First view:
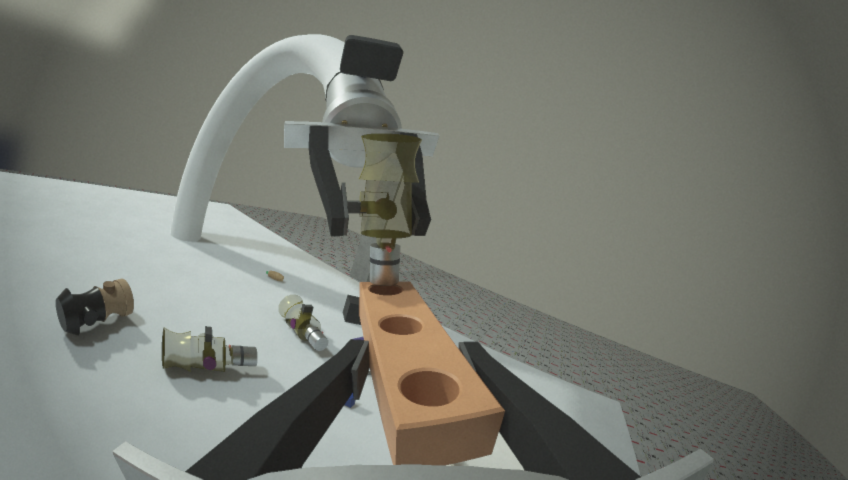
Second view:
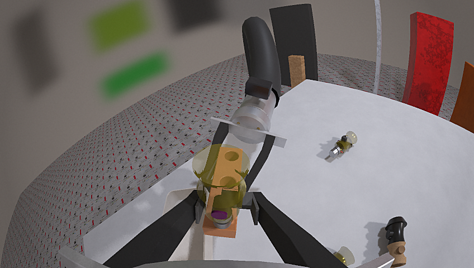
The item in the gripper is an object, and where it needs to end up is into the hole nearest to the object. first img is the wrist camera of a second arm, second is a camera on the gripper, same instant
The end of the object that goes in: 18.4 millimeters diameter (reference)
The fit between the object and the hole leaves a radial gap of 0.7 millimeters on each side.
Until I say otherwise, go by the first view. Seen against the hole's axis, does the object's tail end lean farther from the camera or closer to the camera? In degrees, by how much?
0.0°
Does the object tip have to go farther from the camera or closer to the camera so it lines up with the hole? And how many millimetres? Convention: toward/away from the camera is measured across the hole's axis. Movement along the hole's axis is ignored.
Closer, 6 mm
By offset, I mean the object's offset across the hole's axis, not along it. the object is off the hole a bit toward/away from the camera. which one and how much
away, 6 mm
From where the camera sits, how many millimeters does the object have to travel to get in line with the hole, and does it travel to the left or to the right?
1 mm, to the right
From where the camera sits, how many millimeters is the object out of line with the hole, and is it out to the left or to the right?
1 mm, to the left
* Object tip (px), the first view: (384,281)
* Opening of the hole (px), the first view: (385,288)
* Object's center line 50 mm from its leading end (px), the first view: (387,200)
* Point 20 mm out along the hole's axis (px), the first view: (386,257)
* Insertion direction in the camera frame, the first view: [-0.07, 0.98, 0.19]
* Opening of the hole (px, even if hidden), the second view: (222,217)
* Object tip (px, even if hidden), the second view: (222,221)
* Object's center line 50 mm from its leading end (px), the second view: (221,195)
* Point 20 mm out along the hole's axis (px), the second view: (222,208)
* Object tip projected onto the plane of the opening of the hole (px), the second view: (222,222)
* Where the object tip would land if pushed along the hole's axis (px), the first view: (383,285)
